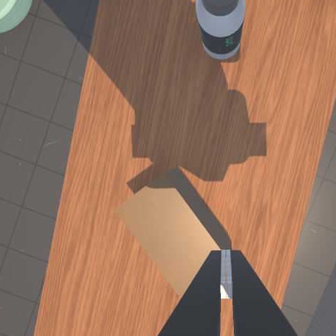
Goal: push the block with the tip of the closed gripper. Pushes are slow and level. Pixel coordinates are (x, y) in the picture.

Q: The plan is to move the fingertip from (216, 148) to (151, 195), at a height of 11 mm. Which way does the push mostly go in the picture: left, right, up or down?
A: left

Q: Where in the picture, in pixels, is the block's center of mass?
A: (179, 227)

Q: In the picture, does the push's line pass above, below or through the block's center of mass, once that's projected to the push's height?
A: Above it

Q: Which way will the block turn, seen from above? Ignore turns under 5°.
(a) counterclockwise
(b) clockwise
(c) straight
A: a
